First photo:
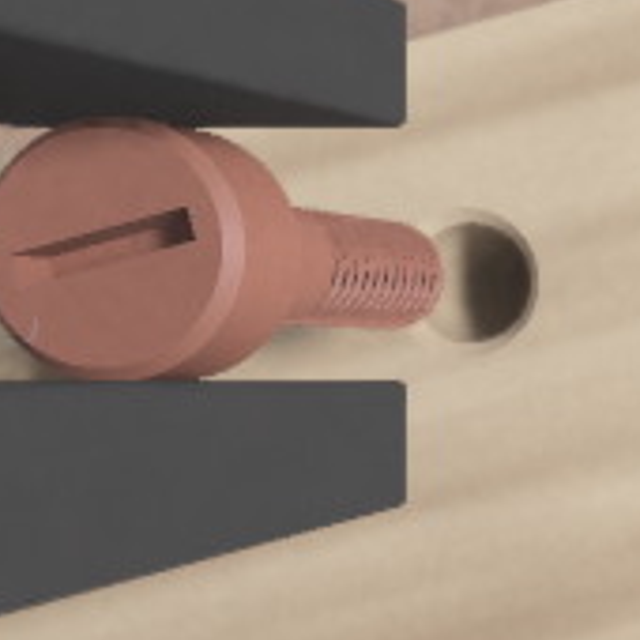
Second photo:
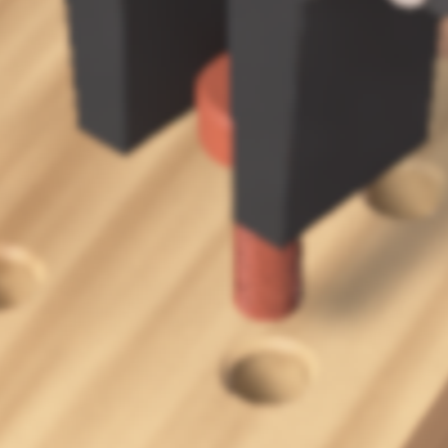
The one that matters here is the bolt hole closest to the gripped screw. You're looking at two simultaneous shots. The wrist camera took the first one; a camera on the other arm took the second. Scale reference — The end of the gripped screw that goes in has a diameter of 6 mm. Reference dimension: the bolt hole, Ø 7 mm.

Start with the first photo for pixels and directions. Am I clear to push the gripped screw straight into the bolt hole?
Yes. It's lined up and straight, so slide it straight in.
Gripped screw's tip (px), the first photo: (392, 275)
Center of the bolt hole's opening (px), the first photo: (464, 282)
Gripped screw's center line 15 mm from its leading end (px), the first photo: (227, 259)
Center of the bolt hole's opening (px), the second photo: (268, 370)
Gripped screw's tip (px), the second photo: (268, 301)
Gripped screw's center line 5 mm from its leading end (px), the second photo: (268, 257)
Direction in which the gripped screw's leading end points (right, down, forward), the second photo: [-0.08, 0.79, 0.60]
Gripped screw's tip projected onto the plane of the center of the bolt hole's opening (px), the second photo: (268, 370)
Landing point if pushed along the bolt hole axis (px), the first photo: (464, 282)
